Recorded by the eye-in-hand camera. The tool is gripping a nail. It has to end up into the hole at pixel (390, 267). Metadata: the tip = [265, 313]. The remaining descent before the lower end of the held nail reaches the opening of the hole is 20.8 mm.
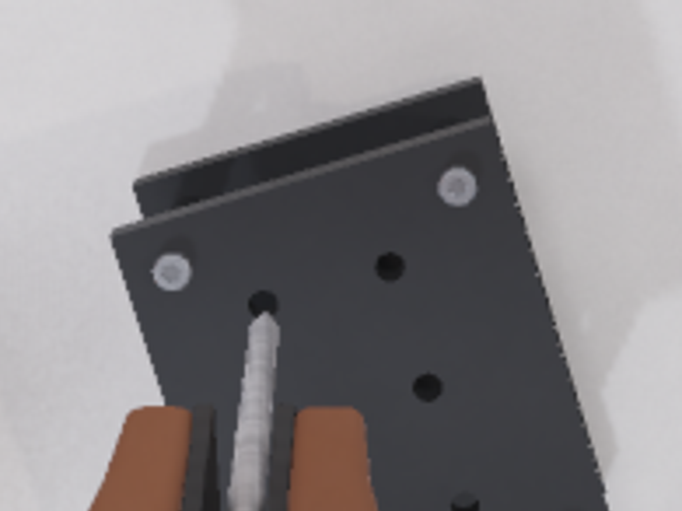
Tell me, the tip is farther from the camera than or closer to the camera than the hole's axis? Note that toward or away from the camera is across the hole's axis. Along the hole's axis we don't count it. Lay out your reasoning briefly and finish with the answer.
Tip at [265, 313], hole at [390, 267]
Gap along the axis ≈ 20.8 mm
Pushed straight in, it lands at [279, 232]
Its miss has a component of 27.6 px closer to the camera
Scale that way ≈ 8.87 px/mm
Offset = 27.6 / 8.87 = 3.1 mm
Final answer: Closer
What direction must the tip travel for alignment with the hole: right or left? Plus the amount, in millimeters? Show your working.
Tip at [265, 313], hole at [390, 267]
Gap along the axis ≈ 20.8 mm
Pushed straight in, it lands at [279, 232]
Its miss has a component of 112.6 px left
Scale that way ≈ 9.19 px/mm
Offset = 112.6 / 9.19 = 12.3 mm
Final answer: 12.3 mm right
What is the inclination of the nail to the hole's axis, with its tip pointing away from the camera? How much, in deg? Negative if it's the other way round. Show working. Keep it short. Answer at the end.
Tip at [265, 313]
30 mm back along its center line: [249, 467]
If it were straight, that would be at [237, 479]
The difference has a component of 12.7 px closer to the camera
At about 12.37 px/mm, that's 12.7 / 12.37 = 1.0 mm
Its tail end leans asin(1.0 / 30) = 2° that way, so its tip points farther from the camera
Final answer: 2
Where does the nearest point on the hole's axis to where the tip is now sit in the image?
[391, 352]
